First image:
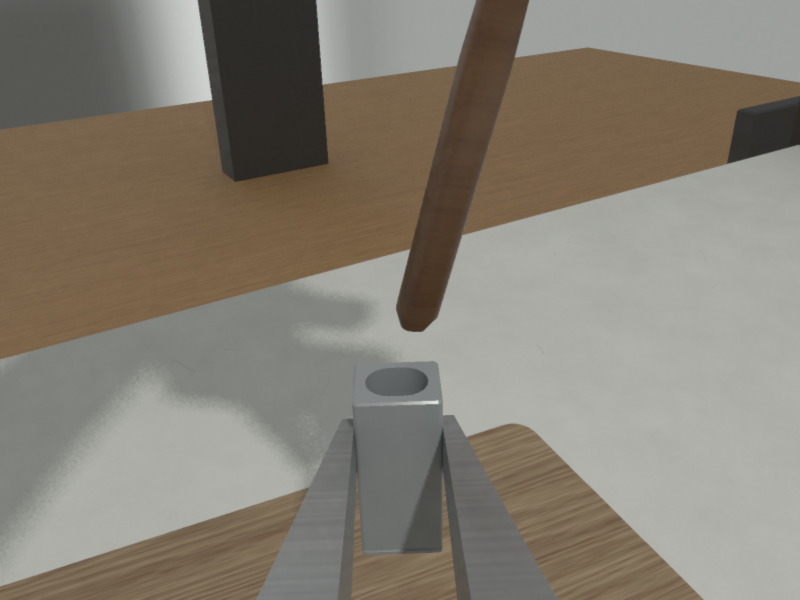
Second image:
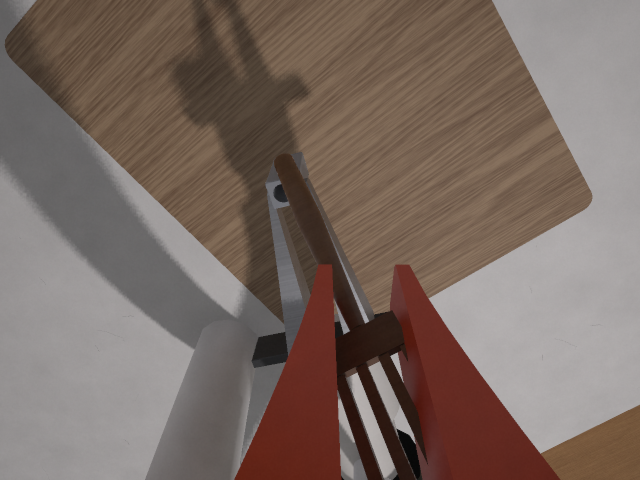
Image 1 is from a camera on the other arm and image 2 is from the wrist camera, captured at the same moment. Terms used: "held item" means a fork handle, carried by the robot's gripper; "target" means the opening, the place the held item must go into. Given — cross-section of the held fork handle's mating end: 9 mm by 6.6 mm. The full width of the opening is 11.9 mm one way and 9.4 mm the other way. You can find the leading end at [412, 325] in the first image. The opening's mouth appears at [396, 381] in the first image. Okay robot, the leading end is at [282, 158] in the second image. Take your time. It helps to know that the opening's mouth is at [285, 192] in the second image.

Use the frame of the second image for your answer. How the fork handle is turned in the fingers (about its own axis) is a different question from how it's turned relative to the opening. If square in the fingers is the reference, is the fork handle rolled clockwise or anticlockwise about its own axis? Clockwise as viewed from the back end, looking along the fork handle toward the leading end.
anticlockwise
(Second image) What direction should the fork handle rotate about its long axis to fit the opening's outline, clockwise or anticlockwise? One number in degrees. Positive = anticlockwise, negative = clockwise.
-9.5
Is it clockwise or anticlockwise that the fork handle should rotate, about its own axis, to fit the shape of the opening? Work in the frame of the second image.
clockwise
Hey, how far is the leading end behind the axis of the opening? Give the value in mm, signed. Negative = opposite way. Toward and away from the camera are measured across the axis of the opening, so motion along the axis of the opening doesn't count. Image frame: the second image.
-16.6
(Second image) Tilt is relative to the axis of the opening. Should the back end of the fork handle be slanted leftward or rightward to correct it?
It should be slanted leftward.
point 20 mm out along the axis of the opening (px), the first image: [393, 286]
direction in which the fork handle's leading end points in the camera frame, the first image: [-0.20, 0.80, 0.57]
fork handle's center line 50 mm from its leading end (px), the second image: [305, 209]
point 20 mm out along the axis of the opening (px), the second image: [281, 210]
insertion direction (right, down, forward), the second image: [0.02, -0.47, 0.88]
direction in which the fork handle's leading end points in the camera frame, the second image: [-0.24, -0.52, 0.82]
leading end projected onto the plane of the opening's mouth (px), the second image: [282, 156]
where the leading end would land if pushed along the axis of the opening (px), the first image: [413, 334]
